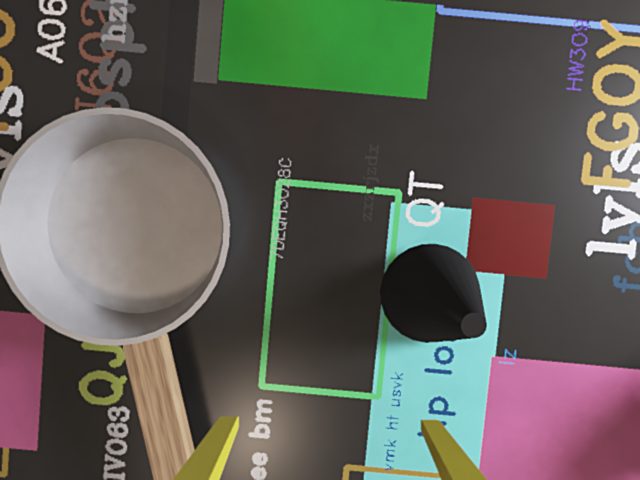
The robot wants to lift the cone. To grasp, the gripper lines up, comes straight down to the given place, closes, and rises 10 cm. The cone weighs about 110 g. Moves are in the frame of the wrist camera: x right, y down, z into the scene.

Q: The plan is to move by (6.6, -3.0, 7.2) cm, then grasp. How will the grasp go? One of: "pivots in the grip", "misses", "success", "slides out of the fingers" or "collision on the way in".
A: success

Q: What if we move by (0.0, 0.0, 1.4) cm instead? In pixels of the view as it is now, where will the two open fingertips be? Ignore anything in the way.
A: (244, 407) and (412, 410)
